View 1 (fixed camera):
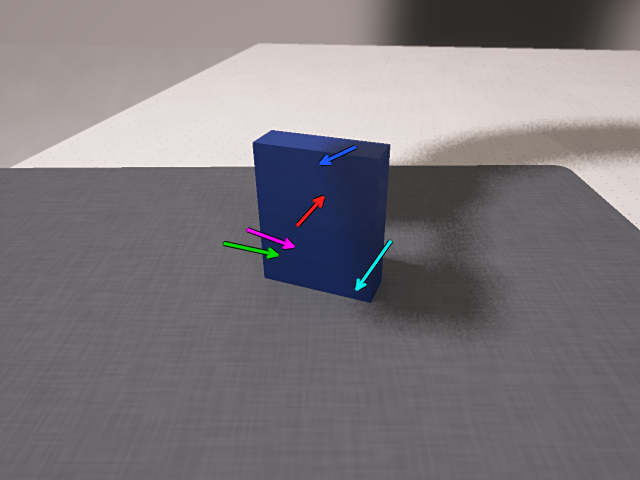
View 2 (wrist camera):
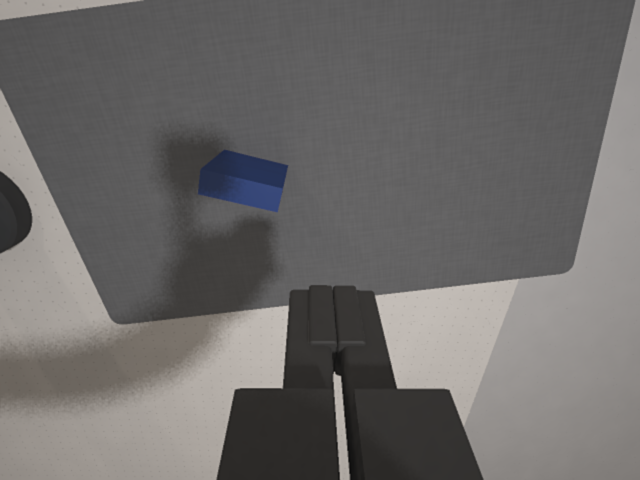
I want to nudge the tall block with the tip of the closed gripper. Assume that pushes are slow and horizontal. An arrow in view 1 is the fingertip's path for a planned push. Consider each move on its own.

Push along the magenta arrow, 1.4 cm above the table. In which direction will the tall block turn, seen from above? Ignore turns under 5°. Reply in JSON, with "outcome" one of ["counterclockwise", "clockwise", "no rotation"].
{"outcome": "no rotation"}

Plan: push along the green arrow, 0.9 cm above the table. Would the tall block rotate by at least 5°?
No.
